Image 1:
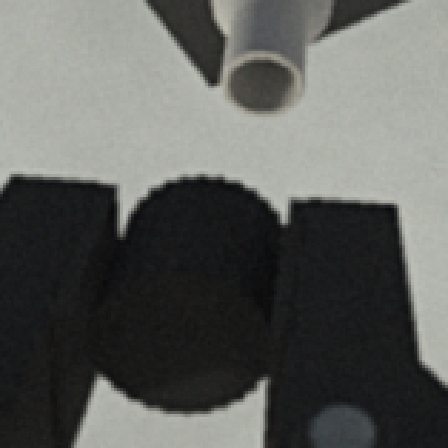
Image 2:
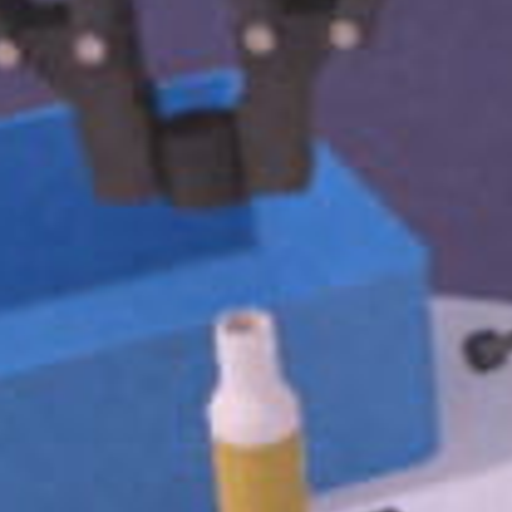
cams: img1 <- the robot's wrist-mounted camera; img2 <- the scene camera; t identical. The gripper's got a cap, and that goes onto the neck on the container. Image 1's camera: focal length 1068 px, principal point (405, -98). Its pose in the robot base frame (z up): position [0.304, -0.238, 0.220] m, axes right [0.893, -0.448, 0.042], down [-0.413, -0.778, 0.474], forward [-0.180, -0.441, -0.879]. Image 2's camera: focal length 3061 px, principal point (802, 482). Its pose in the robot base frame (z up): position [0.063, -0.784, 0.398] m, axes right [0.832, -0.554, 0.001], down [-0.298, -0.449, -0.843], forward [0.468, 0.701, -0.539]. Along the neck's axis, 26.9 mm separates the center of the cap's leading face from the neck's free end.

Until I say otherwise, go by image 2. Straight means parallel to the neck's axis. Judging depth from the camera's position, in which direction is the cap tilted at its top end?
Away from the camera's position
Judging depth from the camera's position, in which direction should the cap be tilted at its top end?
Toward the camera's position
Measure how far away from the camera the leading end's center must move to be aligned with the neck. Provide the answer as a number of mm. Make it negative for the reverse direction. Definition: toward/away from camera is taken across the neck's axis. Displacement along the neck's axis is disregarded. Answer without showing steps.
-1
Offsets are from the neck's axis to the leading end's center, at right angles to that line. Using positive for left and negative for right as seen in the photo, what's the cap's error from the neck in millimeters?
+4 mm
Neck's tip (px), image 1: (262, 86)
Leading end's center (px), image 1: (207, 242)
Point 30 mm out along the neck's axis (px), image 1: (240, 271)
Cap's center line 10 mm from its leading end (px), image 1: (189, 313)
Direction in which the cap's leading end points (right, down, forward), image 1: [0.00, -0.38, 0.93]
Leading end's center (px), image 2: (210, 194)
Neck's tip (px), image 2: (244, 323)
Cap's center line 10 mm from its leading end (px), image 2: (203, 143)
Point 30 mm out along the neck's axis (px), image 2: (228, 181)
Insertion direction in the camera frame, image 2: [0.00, 0.84, 0.54]
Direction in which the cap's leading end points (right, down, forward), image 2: [0.05, 0.89, 0.45]
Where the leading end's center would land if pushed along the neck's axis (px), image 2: (225, 322)
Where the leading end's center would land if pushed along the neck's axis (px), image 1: (233, 80)
